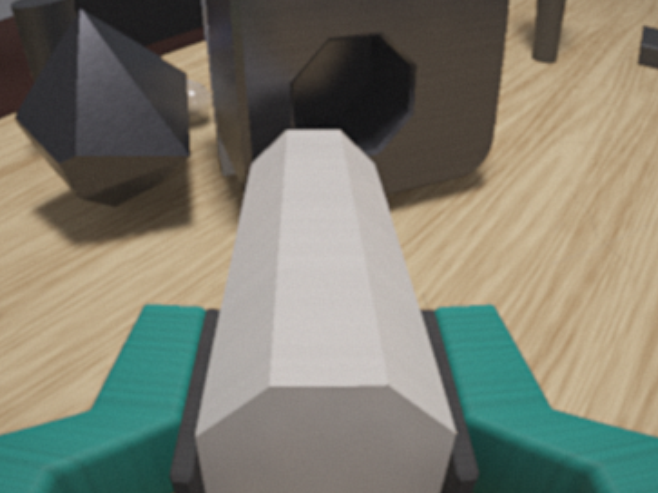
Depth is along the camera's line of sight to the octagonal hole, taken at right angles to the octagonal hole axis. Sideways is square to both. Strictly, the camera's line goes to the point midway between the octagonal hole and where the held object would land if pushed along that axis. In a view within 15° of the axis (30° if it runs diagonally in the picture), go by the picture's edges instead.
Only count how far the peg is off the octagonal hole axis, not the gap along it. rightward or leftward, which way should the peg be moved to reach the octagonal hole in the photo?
rightward
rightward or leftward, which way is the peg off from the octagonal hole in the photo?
leftward
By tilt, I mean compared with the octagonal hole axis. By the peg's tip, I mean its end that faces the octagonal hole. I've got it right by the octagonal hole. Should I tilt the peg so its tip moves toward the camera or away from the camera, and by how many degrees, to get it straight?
Tip toward the camera, 18°
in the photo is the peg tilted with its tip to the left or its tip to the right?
right
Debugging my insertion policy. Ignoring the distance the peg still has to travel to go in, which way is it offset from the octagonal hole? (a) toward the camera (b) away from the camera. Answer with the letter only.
b
